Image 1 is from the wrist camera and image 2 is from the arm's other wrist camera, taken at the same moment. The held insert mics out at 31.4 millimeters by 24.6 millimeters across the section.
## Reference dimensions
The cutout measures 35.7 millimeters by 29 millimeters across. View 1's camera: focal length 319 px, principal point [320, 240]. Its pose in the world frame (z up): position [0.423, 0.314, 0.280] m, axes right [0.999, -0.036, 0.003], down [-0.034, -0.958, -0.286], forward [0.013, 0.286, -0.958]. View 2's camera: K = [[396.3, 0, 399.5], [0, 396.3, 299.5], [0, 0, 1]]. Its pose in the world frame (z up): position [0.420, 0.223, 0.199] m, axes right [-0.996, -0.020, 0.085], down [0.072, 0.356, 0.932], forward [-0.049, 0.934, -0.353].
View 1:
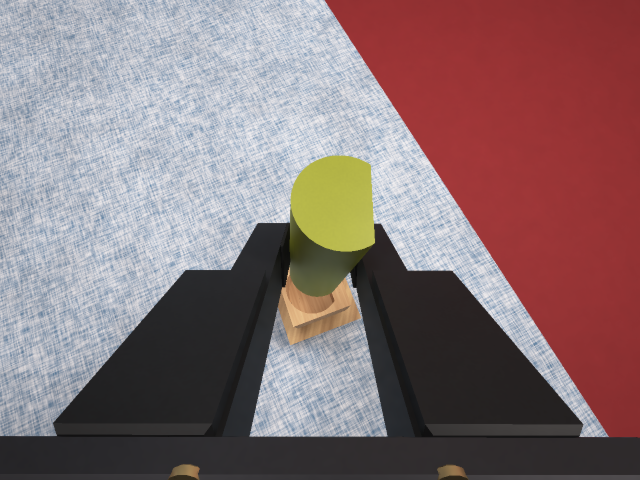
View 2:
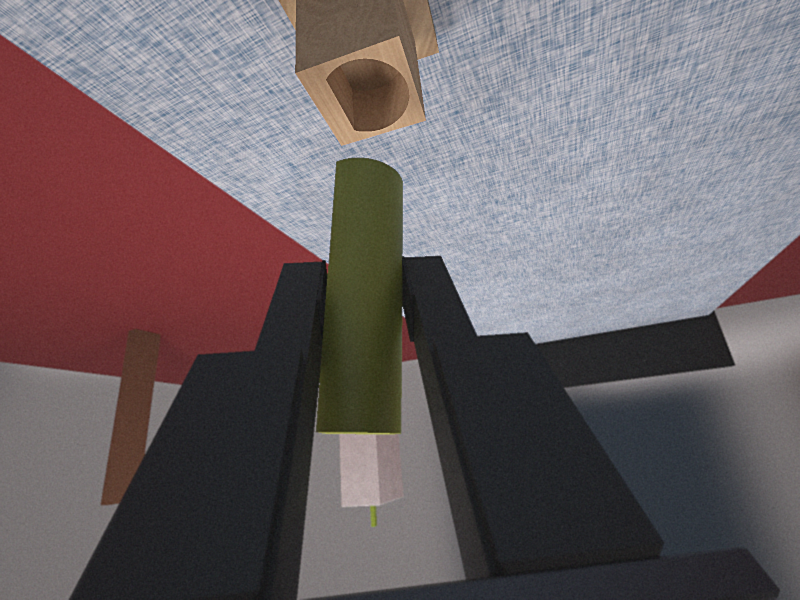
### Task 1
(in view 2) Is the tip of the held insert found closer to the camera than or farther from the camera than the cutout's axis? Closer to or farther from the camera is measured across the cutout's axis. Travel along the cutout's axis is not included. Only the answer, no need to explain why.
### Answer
farther

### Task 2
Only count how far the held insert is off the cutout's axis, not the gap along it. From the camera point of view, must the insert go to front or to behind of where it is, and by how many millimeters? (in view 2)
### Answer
To front, 4 mm

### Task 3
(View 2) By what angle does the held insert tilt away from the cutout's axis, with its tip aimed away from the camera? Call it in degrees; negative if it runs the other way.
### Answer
-1

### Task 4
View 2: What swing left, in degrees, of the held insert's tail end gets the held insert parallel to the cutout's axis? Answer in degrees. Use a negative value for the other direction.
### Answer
-5

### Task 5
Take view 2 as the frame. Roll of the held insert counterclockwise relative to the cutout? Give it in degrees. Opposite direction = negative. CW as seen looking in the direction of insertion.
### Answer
-20

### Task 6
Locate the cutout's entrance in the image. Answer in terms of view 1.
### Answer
[312, 286]

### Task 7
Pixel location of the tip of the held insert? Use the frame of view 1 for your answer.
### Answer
[317, 269]

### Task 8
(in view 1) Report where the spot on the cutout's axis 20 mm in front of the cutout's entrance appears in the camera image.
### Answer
[311, 282]

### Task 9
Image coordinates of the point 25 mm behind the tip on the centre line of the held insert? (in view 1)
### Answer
[321, 257]

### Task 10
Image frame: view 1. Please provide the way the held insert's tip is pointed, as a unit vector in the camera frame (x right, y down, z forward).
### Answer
[-0.10, 0.31, 0.95]

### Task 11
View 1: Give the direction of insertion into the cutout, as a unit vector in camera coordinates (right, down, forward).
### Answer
[0.00, 0.29, 0.96]

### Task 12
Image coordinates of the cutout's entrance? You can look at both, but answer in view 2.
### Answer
[366, 98]

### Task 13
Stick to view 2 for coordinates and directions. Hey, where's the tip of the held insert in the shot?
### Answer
[362, 184]

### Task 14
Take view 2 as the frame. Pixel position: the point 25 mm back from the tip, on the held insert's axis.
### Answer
[359, 242]

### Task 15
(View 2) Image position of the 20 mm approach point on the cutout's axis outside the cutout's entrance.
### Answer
[368, 137]

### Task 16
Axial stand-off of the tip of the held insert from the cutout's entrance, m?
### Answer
0.039 m

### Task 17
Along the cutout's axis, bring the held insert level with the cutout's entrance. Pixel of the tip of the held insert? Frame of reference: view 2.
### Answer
[357, 107]

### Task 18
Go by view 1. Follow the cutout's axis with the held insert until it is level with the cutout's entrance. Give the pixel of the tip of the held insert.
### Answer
[317, 280]

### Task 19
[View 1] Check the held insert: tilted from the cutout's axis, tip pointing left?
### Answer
yes
